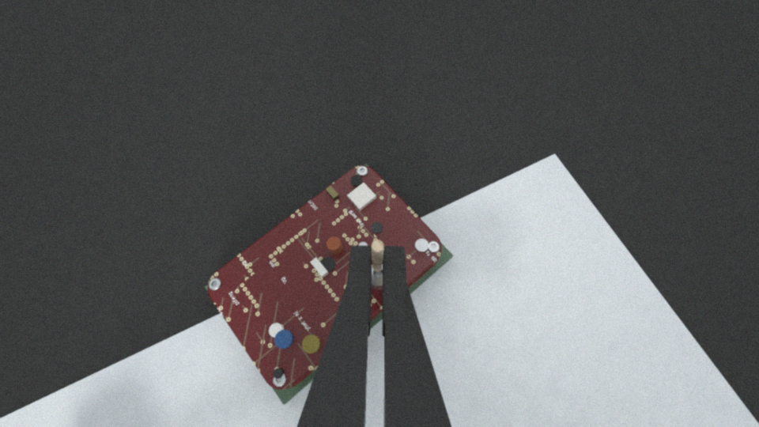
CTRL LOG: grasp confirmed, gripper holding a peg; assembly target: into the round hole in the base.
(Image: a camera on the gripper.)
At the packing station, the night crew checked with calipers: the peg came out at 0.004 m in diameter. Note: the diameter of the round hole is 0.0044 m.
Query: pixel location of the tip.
[377, 267]
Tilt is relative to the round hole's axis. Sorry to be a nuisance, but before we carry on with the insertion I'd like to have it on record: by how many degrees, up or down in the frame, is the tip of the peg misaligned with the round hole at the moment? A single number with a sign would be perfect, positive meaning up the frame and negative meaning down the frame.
+2°
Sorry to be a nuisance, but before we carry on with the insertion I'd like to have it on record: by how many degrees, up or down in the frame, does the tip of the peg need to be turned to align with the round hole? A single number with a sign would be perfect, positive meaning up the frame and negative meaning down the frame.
-2°
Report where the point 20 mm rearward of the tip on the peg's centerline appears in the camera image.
[377, 257]
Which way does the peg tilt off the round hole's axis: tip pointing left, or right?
left
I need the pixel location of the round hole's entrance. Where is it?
[377, 271]
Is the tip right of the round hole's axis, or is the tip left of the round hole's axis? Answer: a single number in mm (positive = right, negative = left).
0
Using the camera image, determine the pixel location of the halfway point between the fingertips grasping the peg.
[377, 254]
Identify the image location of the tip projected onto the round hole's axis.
[377, 267]
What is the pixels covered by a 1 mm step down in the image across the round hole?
2.3
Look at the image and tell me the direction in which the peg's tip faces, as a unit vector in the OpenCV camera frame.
[-0.01, 0.31, 0.95]
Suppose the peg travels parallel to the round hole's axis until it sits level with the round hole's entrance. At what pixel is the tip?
[378, 271]
